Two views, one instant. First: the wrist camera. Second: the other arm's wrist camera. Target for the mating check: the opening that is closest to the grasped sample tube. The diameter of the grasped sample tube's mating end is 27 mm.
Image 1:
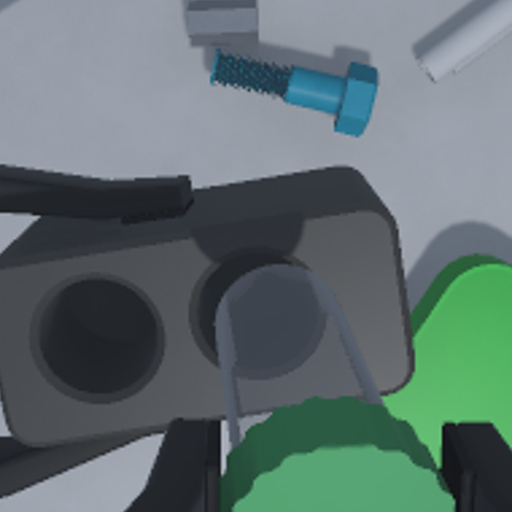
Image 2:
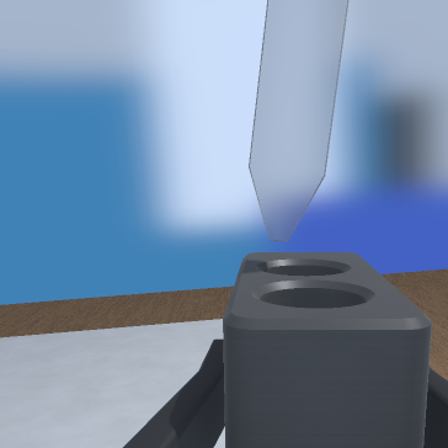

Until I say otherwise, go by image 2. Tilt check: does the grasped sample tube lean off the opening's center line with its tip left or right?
Left
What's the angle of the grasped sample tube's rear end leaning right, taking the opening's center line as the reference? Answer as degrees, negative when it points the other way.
6.8
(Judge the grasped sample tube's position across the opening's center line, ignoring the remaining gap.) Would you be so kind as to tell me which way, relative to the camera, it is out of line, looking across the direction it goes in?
Away from the camera
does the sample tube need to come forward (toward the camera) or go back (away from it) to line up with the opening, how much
forward, 3.3 mm
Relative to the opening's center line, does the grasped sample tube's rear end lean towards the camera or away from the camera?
Away
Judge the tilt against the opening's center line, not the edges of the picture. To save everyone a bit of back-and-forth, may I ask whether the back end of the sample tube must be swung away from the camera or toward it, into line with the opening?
Toward
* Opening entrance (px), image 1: (257, 314)
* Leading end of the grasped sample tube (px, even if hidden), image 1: (267, 285)
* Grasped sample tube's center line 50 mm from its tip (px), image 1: (293, 375)
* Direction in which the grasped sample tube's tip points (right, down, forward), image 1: [-0.05, -0.34, 0.94]
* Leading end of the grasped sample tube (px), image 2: (278, 240)
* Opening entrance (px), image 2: (303, 266)
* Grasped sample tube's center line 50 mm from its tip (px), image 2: (296, 95)
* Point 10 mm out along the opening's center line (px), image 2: (303, 238)
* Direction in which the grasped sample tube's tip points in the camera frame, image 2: [-0.12, 0.98, 0.14]
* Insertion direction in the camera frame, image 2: [0.00, 0.98, 0.21]
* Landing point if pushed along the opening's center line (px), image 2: (278, 264)
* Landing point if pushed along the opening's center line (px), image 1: (266, 276)
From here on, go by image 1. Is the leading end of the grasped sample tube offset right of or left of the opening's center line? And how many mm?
Right, 2.1 mm
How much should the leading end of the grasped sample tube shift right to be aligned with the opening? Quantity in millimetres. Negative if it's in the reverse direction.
-2.1
